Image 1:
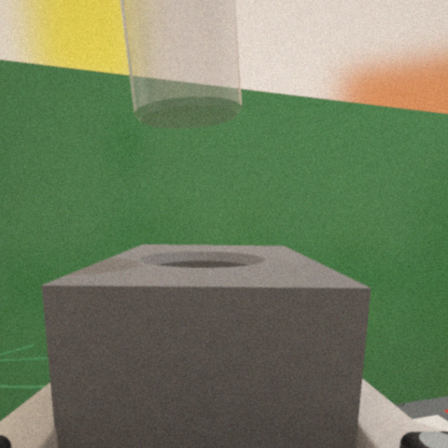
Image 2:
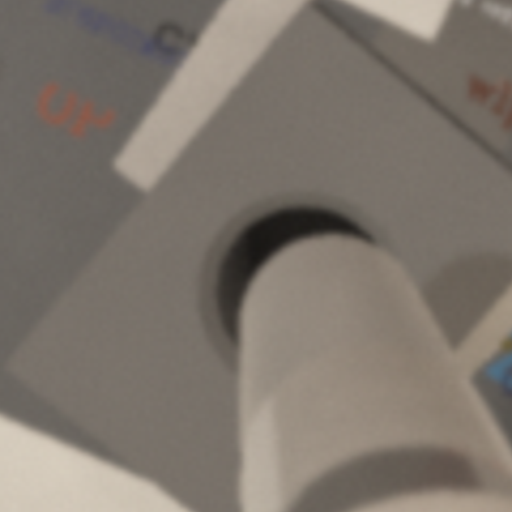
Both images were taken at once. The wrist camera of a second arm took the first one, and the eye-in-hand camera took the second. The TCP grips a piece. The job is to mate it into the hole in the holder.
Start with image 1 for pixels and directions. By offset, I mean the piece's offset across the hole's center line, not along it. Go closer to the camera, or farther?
Farther.
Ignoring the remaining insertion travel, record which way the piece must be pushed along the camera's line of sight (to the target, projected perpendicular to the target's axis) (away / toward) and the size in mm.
Away, 4 mm
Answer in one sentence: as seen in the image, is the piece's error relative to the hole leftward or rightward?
Its error is leftward.
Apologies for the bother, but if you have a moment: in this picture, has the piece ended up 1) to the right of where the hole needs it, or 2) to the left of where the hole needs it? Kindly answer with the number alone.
2
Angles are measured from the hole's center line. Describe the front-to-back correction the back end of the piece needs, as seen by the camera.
Leaning away from the camera
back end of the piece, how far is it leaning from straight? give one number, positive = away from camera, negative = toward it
-2°
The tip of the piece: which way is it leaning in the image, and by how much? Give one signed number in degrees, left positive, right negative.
-5°
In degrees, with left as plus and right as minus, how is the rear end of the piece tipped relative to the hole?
+5°
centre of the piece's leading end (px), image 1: (189, 118)
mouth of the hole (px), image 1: (203, 258)
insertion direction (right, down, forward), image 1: [-0.01, 0.98, 0.19]
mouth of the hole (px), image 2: (303, 295)
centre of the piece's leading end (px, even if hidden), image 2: (331, 322)
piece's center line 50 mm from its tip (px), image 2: (371, 465)
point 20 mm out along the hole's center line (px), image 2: (293, 327)
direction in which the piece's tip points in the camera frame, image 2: [-0.15, -0.15, 0.98]
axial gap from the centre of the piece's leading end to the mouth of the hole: 0.026 m
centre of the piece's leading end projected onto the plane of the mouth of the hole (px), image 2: (338, 282)
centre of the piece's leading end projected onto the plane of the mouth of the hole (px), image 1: (190, 260)
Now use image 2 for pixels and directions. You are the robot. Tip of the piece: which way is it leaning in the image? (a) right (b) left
b
